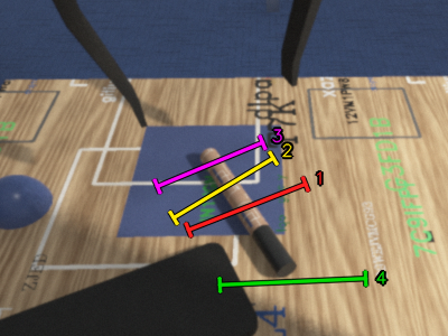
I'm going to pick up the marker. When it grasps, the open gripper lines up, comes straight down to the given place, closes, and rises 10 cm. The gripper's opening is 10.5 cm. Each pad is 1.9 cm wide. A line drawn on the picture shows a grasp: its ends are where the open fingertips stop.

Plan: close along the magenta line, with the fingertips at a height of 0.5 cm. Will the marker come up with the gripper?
Yes
